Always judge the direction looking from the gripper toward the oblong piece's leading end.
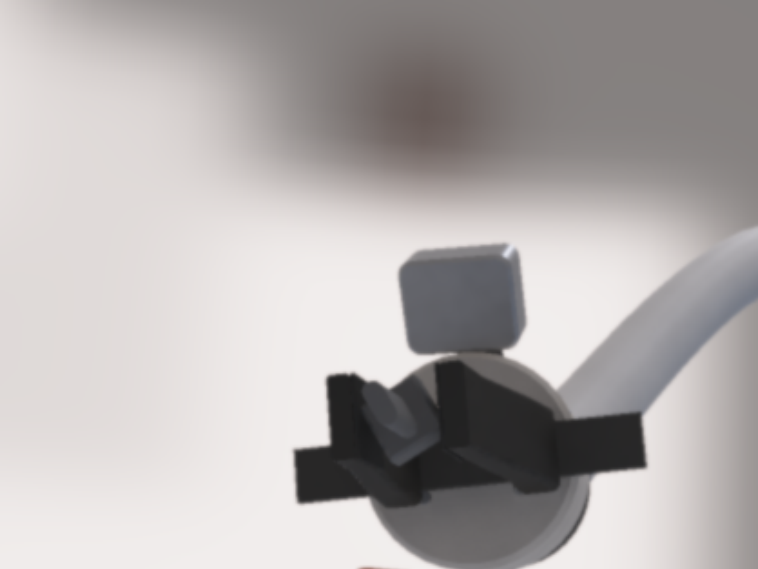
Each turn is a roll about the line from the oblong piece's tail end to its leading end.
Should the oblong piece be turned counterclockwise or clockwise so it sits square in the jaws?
counterclockwise
